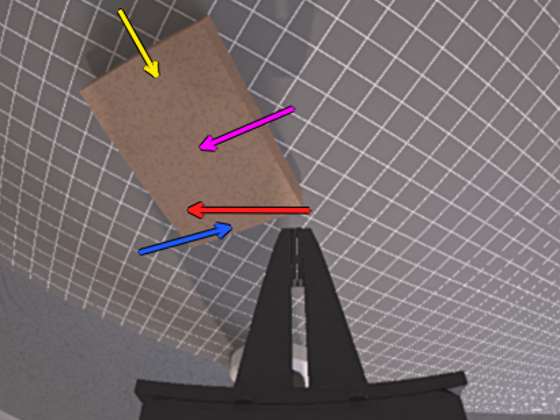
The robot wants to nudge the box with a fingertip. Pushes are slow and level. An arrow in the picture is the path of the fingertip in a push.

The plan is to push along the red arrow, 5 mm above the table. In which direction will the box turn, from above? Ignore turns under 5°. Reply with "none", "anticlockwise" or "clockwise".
clockwise
